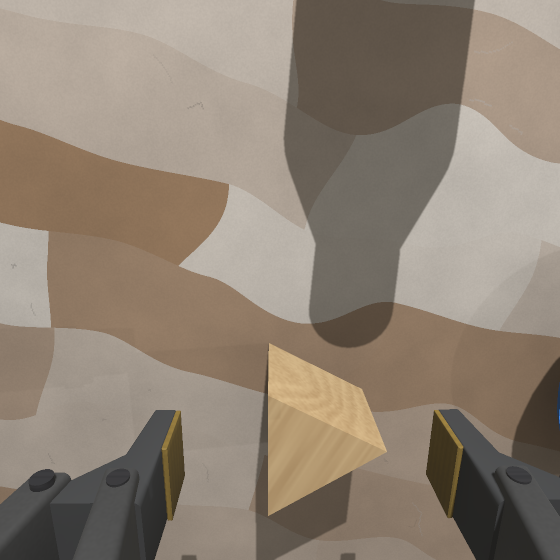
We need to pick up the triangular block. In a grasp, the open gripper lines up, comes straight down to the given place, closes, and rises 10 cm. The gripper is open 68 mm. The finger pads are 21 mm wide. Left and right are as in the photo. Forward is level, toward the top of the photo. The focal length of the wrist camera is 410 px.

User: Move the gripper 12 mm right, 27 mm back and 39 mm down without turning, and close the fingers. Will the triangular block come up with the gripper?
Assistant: Yes.
